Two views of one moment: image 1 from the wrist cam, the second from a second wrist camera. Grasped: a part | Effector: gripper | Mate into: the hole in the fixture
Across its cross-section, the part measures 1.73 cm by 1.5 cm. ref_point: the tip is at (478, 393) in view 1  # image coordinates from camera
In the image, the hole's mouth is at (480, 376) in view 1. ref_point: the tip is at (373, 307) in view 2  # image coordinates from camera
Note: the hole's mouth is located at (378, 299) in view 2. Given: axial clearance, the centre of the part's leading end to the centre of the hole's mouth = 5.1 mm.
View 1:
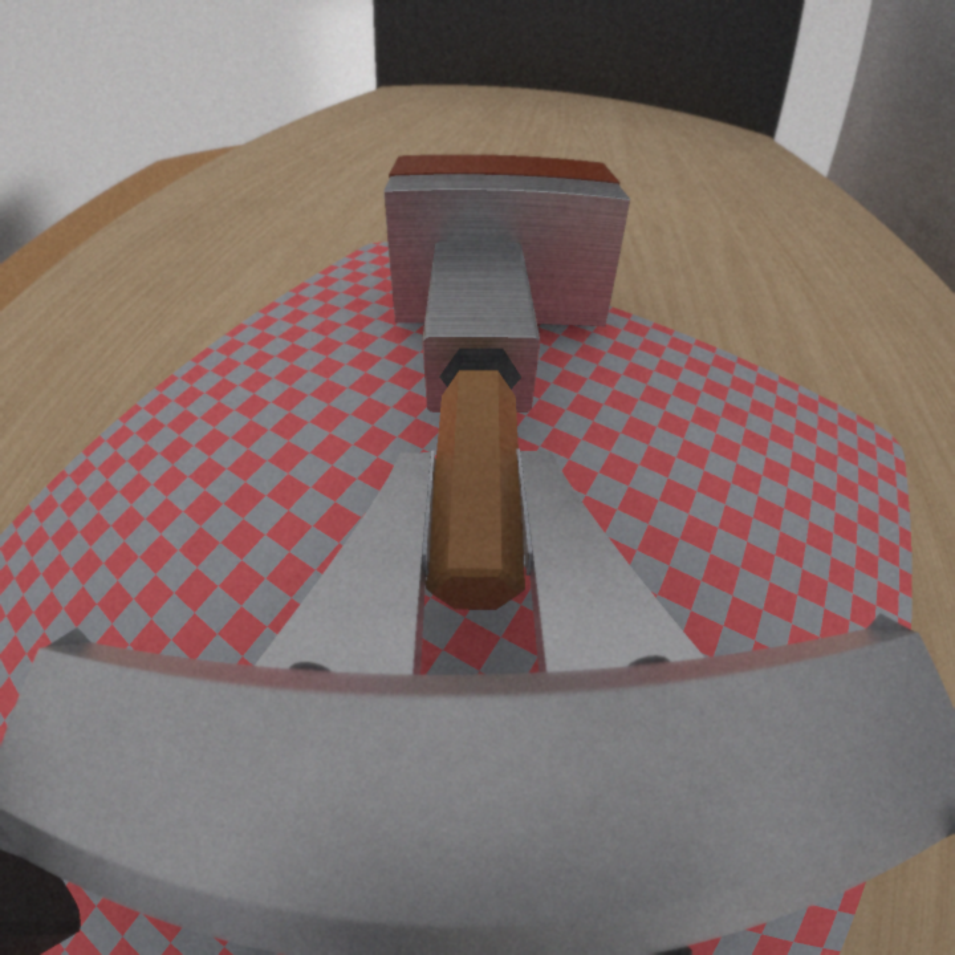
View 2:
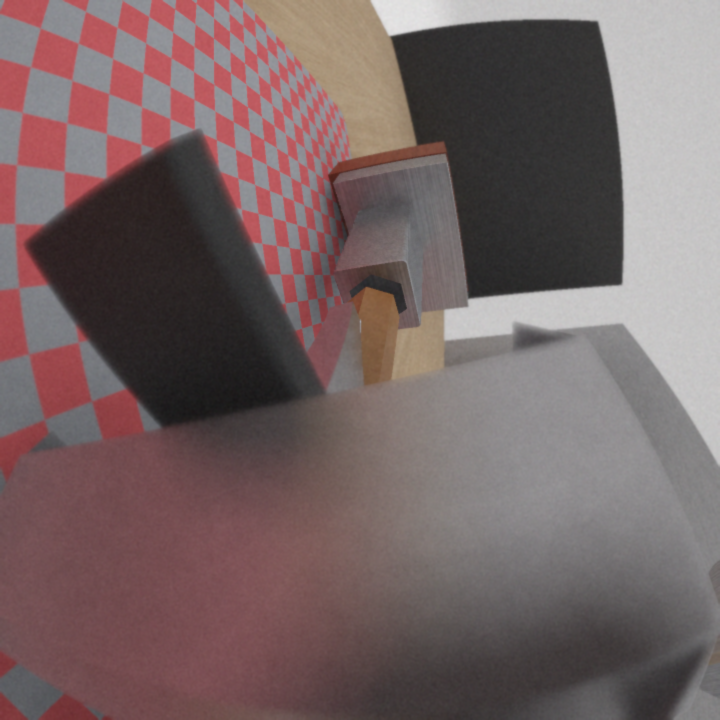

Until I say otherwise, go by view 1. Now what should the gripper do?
It's lined up and straight, so guide it straight in.
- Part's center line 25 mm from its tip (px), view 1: (477, 474)
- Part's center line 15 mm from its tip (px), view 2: (367, 337)
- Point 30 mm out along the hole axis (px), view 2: (366, 362)
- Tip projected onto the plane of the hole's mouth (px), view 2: (375, 299)
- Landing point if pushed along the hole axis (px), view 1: (478, 379)
